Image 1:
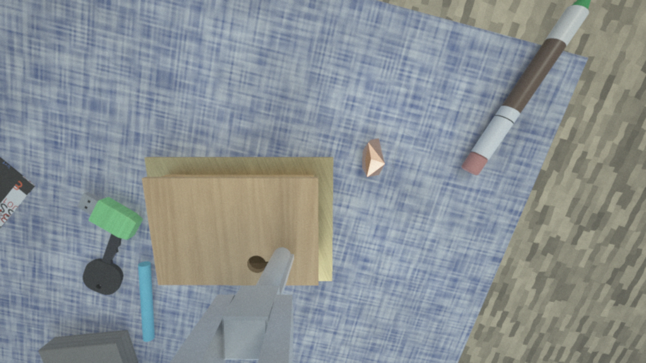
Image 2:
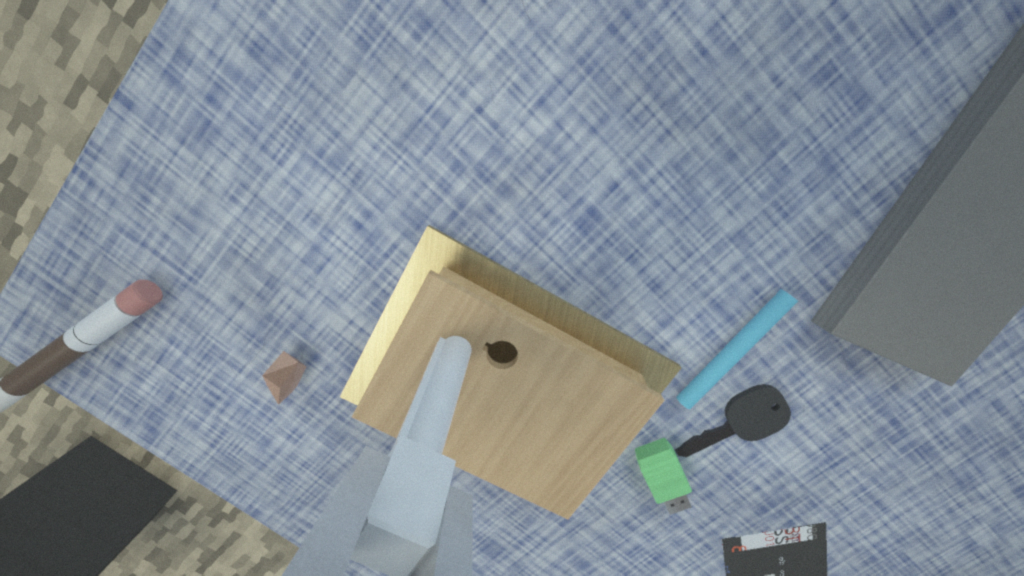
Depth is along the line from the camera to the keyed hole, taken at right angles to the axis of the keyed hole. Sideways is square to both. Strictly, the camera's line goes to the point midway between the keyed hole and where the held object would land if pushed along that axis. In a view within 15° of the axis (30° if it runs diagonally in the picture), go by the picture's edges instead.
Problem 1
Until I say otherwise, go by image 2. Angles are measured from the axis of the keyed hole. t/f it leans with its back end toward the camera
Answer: false
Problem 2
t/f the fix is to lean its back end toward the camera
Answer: true
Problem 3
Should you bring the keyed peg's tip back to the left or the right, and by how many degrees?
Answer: The left, 2°
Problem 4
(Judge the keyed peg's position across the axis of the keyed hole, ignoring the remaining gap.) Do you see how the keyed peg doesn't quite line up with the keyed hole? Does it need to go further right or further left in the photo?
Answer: It needs to go further right.
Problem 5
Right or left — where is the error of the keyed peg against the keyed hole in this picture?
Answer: Left
